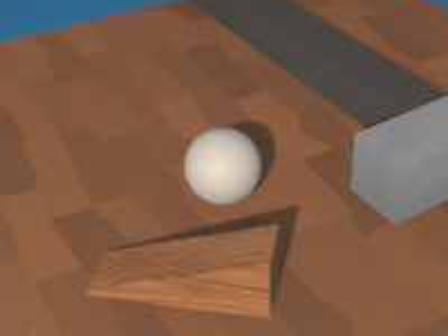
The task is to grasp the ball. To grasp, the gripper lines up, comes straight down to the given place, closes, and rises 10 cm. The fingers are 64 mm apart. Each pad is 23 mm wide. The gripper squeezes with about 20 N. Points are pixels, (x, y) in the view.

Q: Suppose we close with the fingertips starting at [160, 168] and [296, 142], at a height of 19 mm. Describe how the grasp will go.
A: It's held firmly, and lifts cleanly.
